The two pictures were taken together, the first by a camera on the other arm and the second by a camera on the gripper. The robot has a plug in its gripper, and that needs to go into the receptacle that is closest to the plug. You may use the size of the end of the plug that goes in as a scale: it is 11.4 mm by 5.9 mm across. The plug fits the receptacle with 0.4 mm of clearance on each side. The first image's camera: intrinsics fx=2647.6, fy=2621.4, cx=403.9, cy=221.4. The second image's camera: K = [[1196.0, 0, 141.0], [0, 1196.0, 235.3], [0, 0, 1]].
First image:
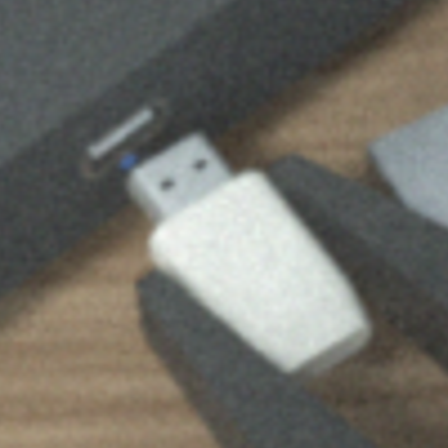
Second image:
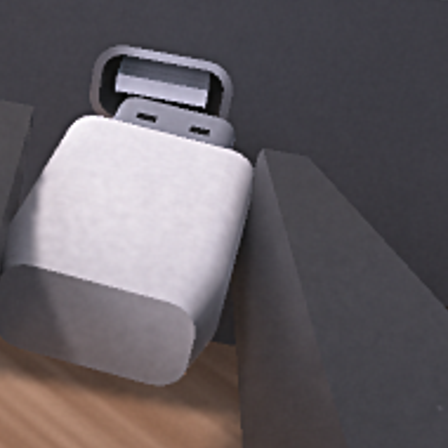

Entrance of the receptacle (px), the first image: [125, 137]
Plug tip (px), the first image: [164, 161]
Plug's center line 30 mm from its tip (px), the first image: [302, 337]
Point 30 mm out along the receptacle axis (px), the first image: [280, 297]
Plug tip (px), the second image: [174, 134]
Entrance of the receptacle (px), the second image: [160, 93]
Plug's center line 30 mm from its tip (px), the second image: [104, 296]
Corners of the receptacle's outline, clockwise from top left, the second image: [105, 50], [227, 73], [214, 135], [95, 112]
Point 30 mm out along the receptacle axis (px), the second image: [127, 235]
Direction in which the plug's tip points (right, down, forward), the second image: [0.20, -0.47, 0.86]
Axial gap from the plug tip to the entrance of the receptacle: 5 mm
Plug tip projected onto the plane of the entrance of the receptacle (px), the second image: [178, 114]
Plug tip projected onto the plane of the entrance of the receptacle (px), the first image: [139, 135]
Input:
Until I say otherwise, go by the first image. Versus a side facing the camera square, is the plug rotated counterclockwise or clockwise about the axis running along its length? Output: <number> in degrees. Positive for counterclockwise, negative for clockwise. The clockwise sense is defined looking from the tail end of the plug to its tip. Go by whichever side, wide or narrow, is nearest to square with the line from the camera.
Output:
-17
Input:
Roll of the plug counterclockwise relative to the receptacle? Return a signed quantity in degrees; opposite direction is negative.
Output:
-2
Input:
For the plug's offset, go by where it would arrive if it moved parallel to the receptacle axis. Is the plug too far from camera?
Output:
Yes
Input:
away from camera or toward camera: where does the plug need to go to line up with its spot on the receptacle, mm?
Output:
toward camera, 2 mm
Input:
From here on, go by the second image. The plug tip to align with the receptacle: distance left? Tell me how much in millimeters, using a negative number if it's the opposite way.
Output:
2
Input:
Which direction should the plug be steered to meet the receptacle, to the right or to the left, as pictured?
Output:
It should be steered to the left.
